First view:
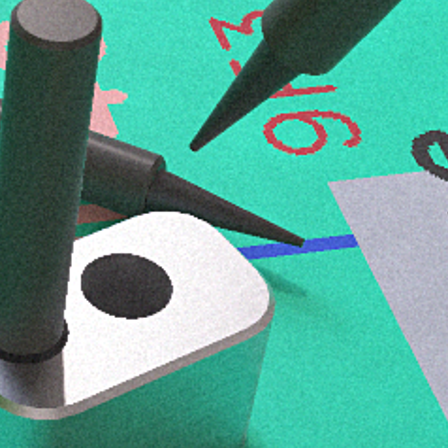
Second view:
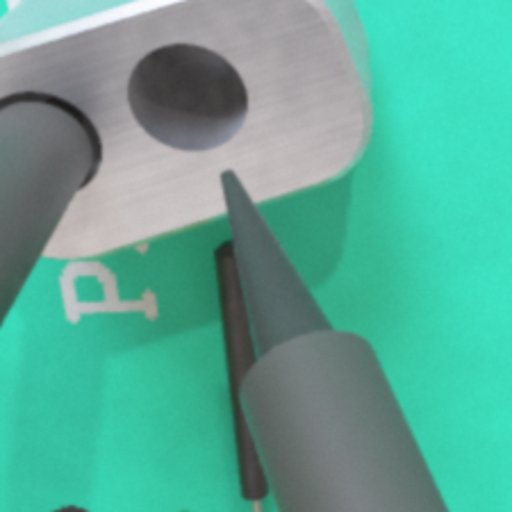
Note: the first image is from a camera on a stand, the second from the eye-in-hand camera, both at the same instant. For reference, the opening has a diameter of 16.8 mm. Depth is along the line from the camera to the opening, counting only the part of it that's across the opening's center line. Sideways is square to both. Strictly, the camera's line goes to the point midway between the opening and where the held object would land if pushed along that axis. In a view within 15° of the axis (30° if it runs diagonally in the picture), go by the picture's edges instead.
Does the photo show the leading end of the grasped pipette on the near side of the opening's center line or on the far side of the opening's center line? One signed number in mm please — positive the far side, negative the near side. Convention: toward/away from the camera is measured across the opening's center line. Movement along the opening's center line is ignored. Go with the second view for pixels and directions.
-4.3
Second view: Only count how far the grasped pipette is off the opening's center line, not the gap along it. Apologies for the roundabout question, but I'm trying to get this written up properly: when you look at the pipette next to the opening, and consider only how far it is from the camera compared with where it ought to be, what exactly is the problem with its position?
It's too close to the camera
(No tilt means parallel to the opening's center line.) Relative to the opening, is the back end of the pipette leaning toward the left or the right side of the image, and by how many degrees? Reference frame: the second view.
Toward the right side, 23 degrees
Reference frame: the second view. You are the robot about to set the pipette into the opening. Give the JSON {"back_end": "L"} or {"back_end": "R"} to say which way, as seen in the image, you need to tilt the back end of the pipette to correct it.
{"back_end": "L"}
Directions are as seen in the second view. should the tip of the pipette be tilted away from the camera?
yes
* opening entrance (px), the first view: (126,285)
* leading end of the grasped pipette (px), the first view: (193,147)
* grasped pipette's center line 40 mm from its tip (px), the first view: (322,14)
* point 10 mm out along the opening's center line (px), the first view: (132,245)
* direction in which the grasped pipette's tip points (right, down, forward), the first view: [-0.38, 0.49, 0.79]
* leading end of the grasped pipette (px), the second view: (227,175)
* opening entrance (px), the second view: (188,98)
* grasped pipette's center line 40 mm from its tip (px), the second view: (329,426)
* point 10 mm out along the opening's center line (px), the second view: (178,123)
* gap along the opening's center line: 30.8 mm
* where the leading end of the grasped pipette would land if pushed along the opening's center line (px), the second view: (250,91)
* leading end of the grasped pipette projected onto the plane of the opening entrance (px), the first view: (171,275)
